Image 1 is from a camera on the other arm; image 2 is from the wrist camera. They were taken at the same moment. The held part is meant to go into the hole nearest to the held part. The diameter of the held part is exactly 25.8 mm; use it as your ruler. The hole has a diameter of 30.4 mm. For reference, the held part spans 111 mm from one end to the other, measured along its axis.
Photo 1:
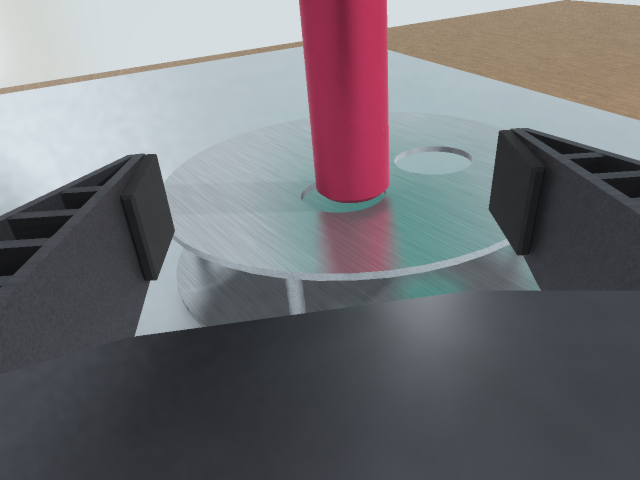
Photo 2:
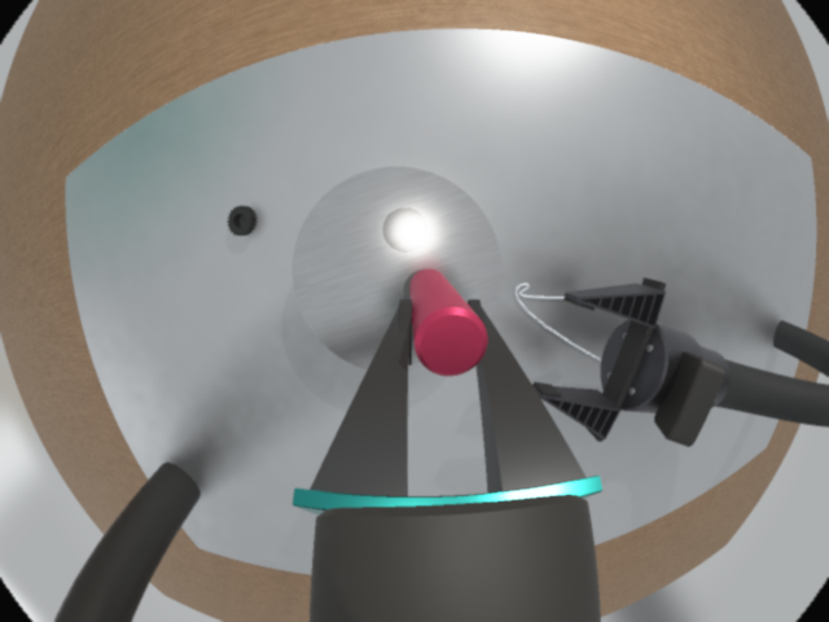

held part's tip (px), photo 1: (352, 188)
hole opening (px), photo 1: (343, 193)
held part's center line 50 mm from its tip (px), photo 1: (344, 40)
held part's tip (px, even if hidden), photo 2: (428, 286)
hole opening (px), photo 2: (425, 290)
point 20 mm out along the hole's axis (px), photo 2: (426, 296)
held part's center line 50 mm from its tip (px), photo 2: (435, 303)
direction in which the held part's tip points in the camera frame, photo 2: [-0.03, -0.26, 0.97]
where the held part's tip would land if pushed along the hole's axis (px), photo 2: (428, 286)
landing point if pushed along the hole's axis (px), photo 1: (353, 194)

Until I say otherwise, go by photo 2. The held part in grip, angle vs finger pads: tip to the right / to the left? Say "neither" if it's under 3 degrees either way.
neither

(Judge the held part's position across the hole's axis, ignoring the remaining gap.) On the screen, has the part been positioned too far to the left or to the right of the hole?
It has been positioned too far to the right.

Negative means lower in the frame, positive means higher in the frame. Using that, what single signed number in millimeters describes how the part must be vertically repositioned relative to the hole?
-3.0 mm

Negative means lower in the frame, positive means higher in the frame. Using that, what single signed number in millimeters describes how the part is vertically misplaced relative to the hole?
+3.0 mm
